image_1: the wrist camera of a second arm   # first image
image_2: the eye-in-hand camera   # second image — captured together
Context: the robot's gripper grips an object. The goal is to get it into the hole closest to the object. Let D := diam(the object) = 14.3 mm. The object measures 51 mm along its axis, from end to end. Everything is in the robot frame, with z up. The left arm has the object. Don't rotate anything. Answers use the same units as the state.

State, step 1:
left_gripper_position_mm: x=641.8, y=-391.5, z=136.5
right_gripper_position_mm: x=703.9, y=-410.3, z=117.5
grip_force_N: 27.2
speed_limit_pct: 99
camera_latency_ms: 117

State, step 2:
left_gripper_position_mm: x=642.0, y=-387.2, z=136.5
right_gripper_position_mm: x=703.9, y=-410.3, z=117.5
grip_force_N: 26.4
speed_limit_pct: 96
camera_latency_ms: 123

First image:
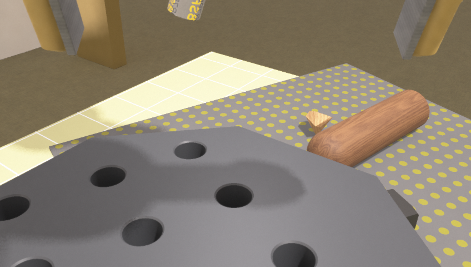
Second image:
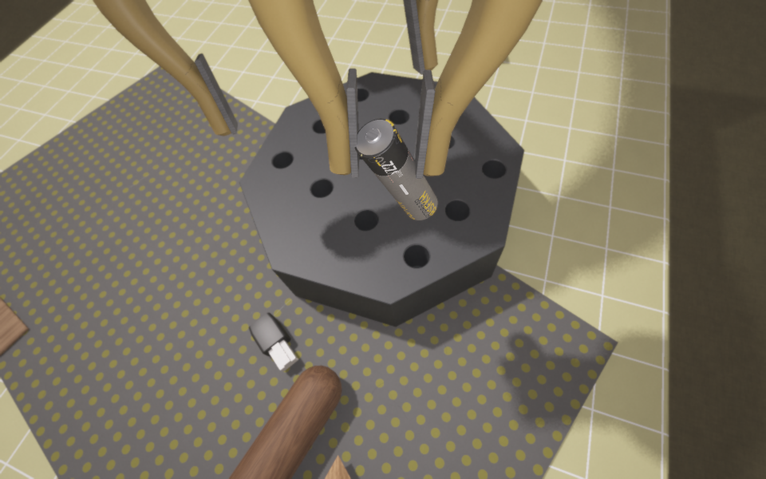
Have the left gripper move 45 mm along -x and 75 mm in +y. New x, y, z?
x=597.0, y=-312.2, z=136.5
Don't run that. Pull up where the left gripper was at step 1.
x=641.8, y=-391.5, z=136.5
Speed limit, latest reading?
96%
